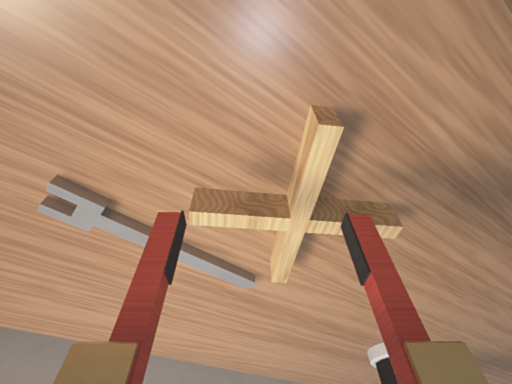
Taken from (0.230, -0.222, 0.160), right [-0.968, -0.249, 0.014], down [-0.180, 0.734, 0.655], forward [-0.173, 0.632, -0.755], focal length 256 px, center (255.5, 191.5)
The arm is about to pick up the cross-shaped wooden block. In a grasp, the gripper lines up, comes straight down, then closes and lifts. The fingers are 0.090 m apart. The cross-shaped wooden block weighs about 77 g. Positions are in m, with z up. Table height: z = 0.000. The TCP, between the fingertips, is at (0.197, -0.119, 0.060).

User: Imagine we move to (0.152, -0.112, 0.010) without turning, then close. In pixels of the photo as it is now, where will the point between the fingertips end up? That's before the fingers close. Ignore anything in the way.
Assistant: (316, 186)

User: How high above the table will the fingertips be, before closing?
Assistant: 0.010 m

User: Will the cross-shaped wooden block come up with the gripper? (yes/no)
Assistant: yes

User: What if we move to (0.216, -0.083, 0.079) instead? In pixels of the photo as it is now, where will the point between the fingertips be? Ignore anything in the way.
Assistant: (218, 278)

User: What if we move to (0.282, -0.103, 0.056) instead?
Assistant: (112, 208)

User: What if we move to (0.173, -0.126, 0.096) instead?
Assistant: (322, 275)

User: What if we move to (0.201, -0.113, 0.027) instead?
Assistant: (255, 188)

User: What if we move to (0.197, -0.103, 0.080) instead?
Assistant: (258, 265)

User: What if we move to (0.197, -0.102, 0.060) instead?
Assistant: (257, 237)

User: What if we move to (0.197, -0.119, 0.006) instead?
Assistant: (261, 164)
